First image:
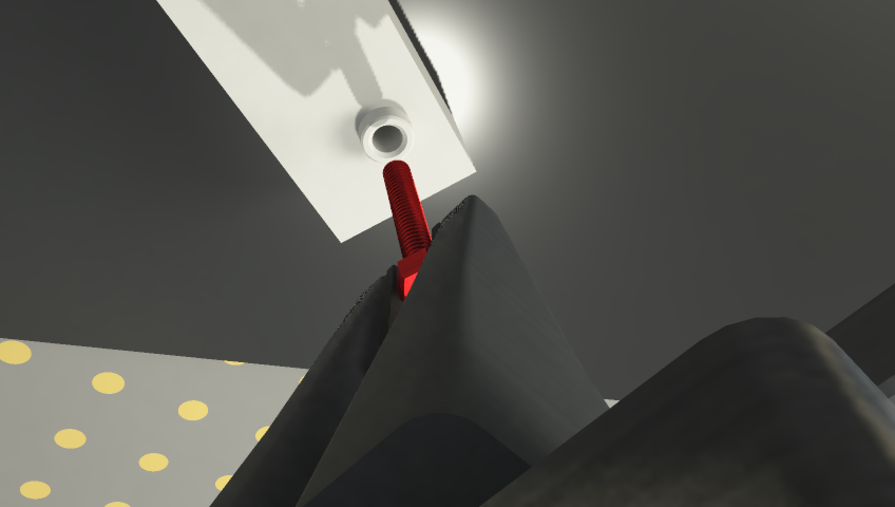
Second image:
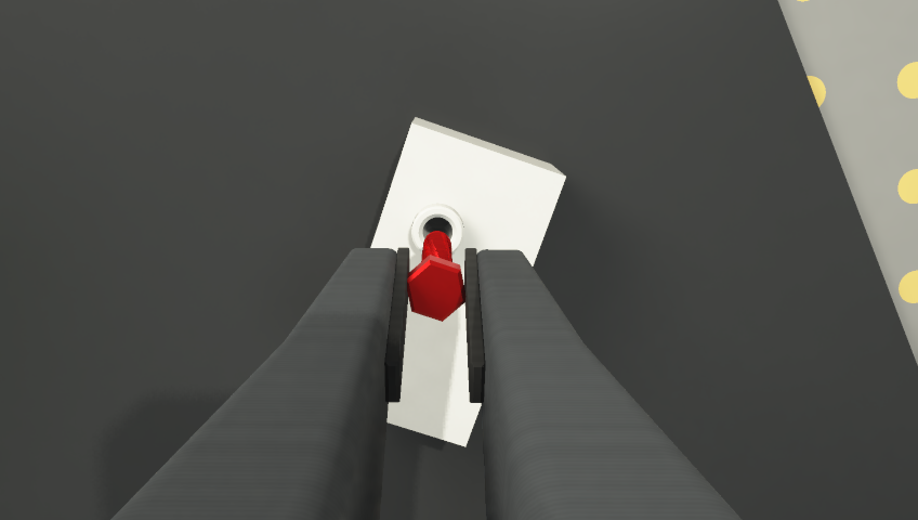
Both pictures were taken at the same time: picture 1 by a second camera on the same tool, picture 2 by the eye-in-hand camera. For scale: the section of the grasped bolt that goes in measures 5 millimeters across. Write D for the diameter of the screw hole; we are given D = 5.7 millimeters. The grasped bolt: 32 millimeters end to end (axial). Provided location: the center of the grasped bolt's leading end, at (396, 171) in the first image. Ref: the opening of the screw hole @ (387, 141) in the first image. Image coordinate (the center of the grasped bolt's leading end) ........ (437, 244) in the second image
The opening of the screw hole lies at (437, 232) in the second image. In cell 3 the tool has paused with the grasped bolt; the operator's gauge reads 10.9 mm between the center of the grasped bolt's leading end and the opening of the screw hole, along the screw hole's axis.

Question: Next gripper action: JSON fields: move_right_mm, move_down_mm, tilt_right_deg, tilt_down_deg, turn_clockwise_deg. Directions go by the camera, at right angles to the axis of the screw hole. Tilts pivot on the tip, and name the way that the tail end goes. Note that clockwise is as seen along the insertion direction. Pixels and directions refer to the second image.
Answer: {"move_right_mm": 0.0, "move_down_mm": 0.0, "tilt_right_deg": 0, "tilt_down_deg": 0, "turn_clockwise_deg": 0}
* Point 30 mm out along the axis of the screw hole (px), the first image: (413, 235)
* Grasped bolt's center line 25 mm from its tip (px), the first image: (419, 258)
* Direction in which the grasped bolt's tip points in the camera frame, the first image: [-0.19, -0.59, 0.78]
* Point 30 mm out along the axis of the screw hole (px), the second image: (436, 269)
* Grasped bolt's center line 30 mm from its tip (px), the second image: (436, 287)
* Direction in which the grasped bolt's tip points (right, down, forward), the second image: [-0.02, -0.22, 0.98]
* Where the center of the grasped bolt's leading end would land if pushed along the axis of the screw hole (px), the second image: (437, 232)
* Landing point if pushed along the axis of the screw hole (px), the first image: (388, 141)
